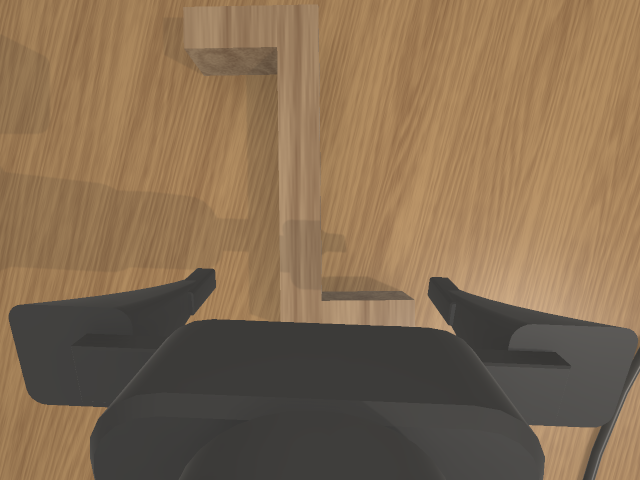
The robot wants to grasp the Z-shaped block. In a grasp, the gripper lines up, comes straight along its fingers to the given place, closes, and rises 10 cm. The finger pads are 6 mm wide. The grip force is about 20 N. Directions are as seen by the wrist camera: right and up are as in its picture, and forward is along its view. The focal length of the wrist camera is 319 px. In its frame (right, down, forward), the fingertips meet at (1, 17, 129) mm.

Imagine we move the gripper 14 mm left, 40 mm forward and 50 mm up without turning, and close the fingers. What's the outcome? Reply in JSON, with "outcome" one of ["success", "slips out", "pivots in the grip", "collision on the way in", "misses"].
{"outcome": "success"}

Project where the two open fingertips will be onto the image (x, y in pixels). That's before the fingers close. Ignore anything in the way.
(214, 176) and (376, 181)

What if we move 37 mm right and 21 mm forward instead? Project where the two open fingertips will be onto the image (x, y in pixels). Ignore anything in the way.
(309, 273) and (492, 280)

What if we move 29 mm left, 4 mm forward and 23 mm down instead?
(150, 332) and (356, 340)

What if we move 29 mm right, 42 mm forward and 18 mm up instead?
(295, 236) and (455, 241)

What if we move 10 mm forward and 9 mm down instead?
(223, 295) and (420, 303)
